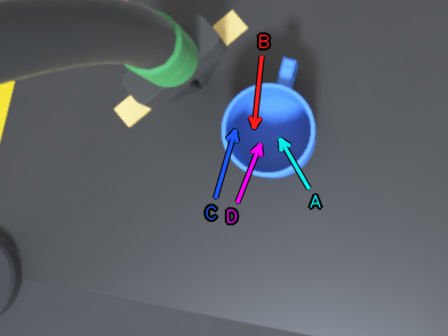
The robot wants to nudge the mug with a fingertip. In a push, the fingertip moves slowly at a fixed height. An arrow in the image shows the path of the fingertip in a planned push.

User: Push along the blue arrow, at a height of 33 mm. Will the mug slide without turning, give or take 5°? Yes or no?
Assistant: No
